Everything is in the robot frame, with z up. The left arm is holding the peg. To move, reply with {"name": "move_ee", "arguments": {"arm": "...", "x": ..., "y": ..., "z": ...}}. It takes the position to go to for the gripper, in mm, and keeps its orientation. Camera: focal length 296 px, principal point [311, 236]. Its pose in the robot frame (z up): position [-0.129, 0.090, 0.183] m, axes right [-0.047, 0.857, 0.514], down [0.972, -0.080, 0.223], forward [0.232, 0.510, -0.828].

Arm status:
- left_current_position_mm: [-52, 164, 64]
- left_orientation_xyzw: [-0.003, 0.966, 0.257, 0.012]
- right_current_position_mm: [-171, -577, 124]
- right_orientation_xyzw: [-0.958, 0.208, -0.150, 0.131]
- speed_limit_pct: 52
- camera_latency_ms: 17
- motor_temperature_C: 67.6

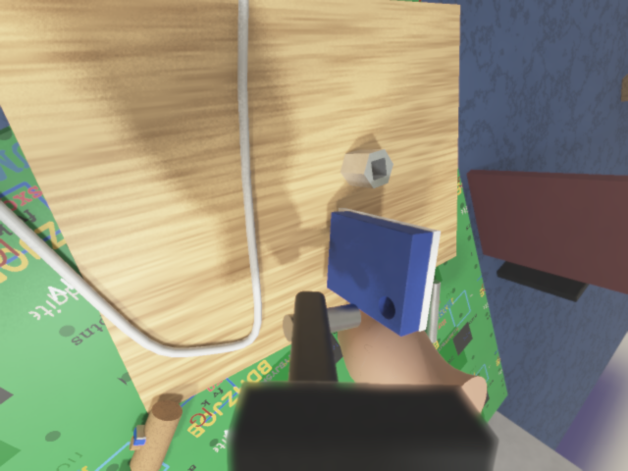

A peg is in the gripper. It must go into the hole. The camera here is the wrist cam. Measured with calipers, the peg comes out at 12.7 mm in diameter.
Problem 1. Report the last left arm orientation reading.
[-0.003, 0.966, 0.257, 0.012]
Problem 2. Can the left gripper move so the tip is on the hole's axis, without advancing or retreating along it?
{"name": "move_ee", "arguments": {"arm": "left", "x": -53, "y": 164, "z": 67}}
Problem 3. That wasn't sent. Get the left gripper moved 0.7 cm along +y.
{"name": "move_ee", "arguments": {"arm": "left", "x": -52, "y": 171, "z": 64}}
